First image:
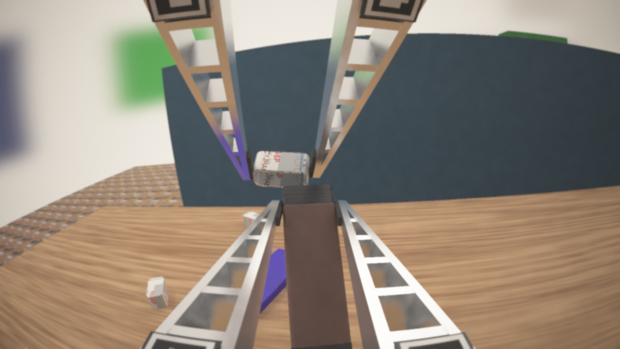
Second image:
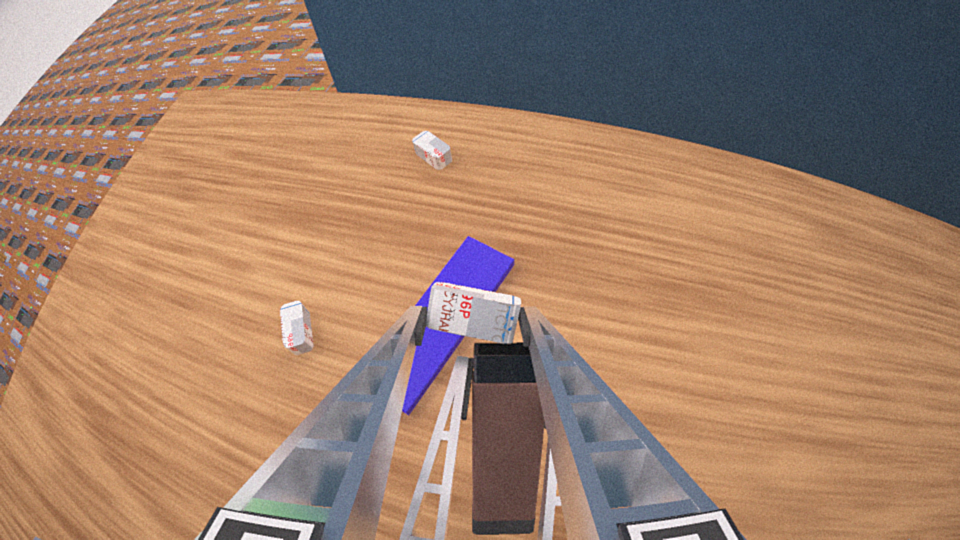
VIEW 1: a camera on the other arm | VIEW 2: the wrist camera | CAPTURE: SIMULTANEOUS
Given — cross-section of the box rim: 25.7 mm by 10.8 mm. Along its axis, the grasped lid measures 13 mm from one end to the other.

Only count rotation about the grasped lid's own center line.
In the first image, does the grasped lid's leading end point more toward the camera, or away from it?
Toward

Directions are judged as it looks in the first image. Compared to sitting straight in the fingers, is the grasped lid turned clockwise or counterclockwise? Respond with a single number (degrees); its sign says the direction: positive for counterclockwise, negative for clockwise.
5
